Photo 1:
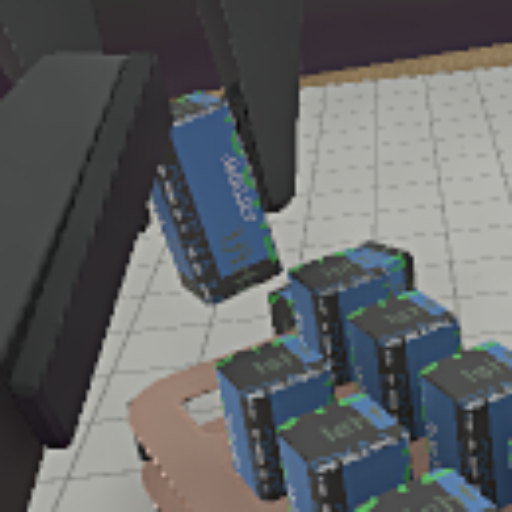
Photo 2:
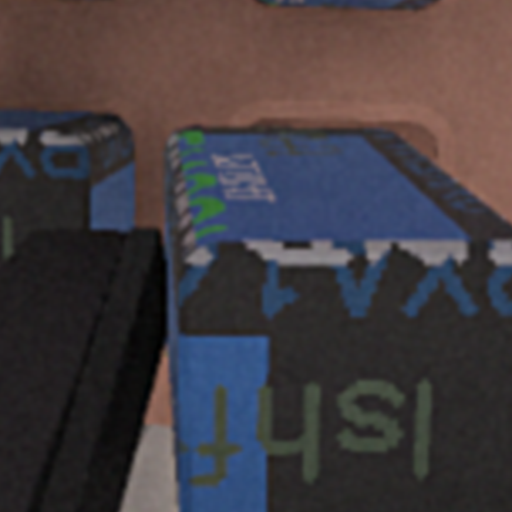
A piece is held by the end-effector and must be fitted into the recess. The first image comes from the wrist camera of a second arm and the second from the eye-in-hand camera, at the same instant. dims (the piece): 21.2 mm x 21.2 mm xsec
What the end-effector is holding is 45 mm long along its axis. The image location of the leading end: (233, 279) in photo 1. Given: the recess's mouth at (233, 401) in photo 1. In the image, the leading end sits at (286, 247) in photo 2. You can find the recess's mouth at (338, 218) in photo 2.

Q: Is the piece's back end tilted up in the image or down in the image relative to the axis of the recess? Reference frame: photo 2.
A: down
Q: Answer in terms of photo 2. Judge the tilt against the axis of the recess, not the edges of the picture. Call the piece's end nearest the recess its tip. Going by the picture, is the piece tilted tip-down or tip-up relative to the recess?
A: tip-up
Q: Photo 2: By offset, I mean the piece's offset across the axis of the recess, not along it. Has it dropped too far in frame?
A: No
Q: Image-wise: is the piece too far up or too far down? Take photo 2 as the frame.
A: Too far up
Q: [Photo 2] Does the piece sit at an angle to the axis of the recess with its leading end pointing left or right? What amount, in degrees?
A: left, 7°
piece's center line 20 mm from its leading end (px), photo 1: (207, 206)
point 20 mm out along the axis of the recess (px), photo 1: (220, 333)
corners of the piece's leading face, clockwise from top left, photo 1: (183, 285), (253, 253), (284, 272), (210, 307)
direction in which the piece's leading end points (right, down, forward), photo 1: [0.24, 0.90, 0.36]
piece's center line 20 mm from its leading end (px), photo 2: (314, 307)
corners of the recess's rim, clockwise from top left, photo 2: (242, 117), (439, 123), (431, 315), (241, 311)
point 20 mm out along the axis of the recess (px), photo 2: (342, 244)
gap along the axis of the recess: 34.1 mm
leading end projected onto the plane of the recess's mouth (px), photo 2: (293, 202)
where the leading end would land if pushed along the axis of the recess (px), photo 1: (254, 396)
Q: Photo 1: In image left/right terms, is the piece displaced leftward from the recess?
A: No
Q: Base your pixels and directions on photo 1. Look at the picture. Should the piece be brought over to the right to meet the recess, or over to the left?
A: left
